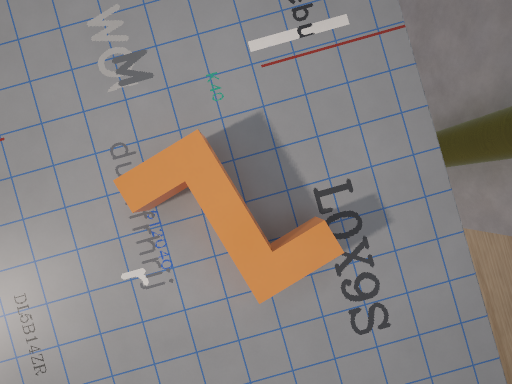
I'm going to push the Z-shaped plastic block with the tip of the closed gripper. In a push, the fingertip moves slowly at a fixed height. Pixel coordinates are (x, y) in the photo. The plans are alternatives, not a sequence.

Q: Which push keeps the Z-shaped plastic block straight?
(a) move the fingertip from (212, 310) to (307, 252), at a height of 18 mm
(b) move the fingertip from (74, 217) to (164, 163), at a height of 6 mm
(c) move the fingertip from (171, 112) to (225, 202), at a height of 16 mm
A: (c)

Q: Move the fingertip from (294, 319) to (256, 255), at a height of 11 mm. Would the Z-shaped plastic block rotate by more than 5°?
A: No.

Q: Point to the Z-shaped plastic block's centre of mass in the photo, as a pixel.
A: (230, 214)
